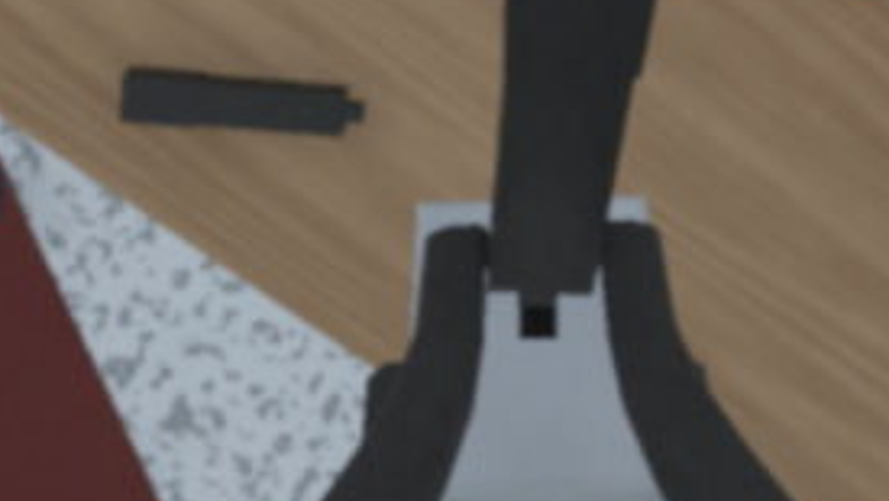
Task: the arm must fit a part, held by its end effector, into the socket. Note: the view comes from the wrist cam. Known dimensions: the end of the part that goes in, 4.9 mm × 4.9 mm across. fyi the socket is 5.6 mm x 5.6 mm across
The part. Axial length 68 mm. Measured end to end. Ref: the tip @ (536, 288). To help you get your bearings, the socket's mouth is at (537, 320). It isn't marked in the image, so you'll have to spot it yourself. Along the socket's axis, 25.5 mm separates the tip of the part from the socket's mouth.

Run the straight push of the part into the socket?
Not yet. Swing the part's rear end 5 degrees to the left and 4 degrees nearer to the camera, pivoting on its tip. Shift the part 8 mm further from the camera. Then guide it straight in.
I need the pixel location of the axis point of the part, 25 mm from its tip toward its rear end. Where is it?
(553, 167)
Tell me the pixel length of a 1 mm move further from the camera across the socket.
6.8
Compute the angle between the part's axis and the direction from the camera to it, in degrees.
31 degrees
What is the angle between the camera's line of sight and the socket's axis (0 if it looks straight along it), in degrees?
25 degrees
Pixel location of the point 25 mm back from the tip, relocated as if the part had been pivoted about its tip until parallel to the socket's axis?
(533, 182)
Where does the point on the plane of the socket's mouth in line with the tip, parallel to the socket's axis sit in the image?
(539, 373)
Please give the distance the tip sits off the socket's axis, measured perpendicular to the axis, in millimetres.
8 mm
